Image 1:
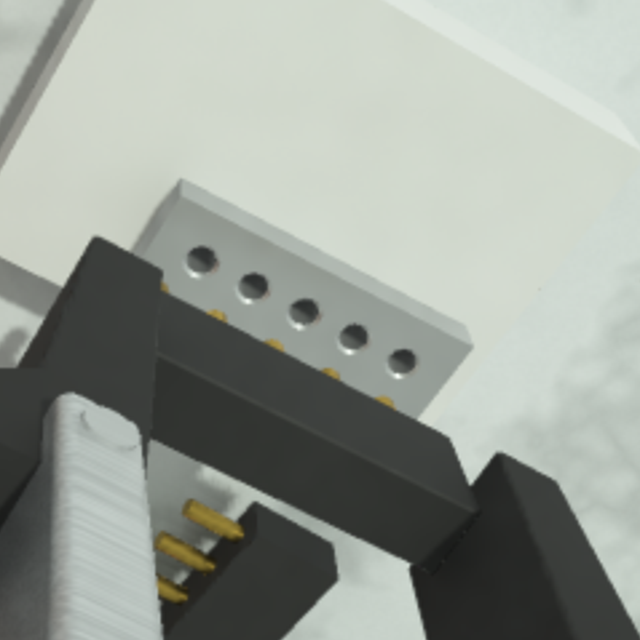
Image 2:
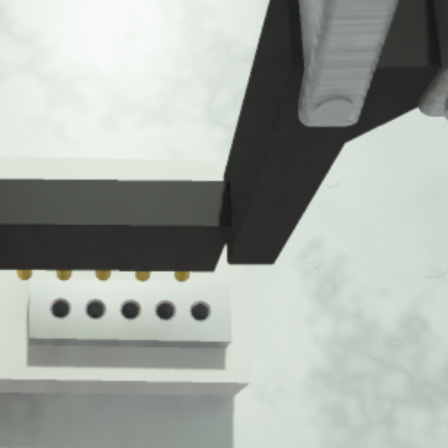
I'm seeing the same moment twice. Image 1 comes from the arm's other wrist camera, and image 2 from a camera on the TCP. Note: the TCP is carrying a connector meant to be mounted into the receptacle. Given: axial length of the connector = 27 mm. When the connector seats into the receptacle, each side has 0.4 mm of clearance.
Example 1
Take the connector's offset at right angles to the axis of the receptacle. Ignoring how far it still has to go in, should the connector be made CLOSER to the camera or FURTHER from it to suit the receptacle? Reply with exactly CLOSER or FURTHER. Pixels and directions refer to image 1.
FURTHER
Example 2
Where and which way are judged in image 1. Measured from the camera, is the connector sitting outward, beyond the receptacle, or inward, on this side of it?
Inward
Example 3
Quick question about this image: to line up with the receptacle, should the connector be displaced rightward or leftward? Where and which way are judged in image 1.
It should be displaced rightward.
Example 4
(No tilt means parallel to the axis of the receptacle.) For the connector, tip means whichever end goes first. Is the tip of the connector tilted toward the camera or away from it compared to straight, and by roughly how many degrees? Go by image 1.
Away from the camera, 5°
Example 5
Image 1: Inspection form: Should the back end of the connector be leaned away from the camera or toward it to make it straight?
The back end should be leaned 5° away from the camera.
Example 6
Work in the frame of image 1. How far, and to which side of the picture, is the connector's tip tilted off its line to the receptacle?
2° to the left
